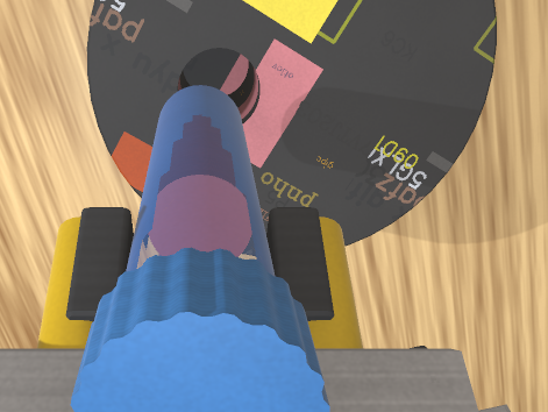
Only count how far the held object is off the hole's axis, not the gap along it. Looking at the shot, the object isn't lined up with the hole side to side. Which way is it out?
Left
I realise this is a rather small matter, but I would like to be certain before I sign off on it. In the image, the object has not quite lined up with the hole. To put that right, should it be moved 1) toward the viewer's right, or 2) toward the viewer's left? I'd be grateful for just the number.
1
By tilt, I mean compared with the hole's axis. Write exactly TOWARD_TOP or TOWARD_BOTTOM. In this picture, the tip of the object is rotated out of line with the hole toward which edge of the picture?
TOWARD_TOP
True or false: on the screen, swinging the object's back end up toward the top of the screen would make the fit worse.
False
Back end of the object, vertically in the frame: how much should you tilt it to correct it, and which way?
2°, up
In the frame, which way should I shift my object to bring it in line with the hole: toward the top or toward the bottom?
top
